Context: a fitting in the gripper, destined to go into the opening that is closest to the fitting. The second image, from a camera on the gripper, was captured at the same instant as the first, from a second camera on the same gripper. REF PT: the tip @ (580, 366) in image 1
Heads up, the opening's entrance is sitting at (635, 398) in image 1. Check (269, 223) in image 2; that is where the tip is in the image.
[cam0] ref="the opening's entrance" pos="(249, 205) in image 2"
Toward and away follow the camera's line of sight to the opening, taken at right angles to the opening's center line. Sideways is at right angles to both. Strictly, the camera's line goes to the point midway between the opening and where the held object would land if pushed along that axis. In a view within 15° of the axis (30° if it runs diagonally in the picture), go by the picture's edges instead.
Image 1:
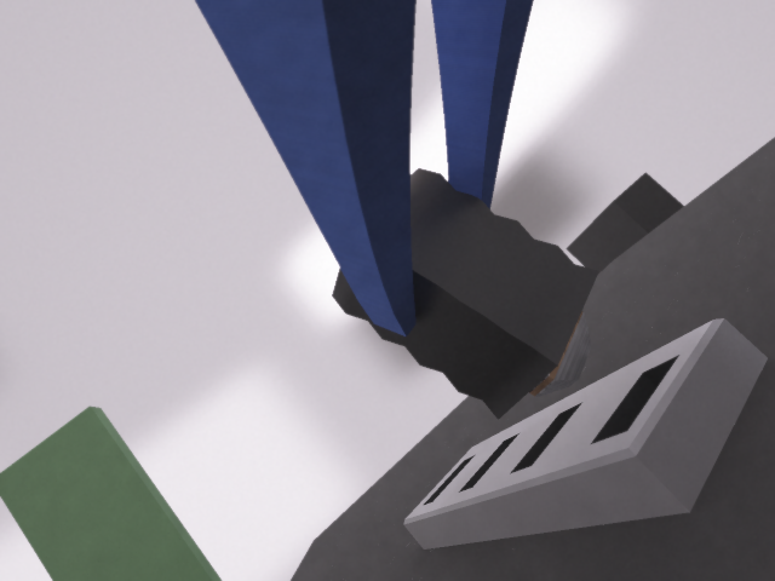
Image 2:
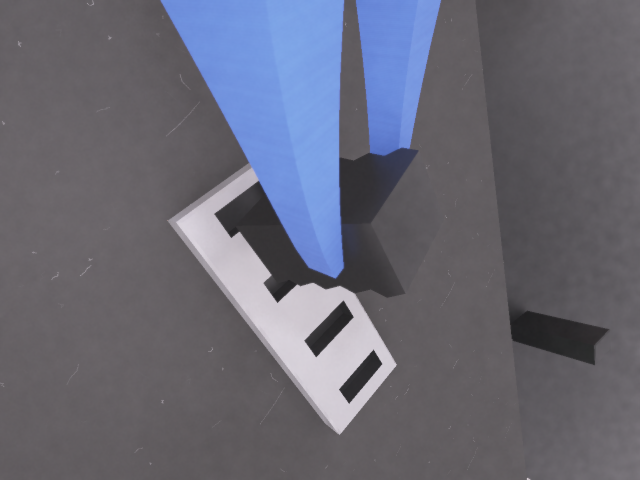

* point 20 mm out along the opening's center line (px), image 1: (580, 342)
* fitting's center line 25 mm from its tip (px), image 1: (506, 317)
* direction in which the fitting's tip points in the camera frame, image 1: [0.82, 0.55, -0.15]
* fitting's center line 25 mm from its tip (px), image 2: (308, 223)
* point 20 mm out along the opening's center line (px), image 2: (268, 206)
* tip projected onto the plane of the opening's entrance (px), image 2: (255, 222)
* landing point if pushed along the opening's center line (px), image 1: (617, 403)

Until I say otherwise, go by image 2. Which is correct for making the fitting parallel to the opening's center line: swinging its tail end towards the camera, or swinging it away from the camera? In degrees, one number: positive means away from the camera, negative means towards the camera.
-13

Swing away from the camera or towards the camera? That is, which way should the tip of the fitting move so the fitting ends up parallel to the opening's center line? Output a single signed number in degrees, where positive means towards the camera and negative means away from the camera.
-13

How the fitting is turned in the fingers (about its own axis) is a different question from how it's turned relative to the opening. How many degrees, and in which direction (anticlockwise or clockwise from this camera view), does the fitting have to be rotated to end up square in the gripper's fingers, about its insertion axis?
4°, clockwise

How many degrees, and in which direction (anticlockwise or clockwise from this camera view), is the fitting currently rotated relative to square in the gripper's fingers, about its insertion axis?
4°, anticlockwise

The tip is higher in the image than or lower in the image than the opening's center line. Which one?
lower

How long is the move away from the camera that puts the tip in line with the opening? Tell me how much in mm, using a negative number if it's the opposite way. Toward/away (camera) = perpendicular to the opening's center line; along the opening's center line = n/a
-4

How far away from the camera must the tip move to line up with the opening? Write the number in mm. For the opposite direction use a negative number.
-4

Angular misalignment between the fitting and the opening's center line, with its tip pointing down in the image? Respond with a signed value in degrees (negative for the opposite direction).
4

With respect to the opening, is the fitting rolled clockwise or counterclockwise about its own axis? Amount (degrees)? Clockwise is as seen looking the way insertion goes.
4 degrees counterclockwise
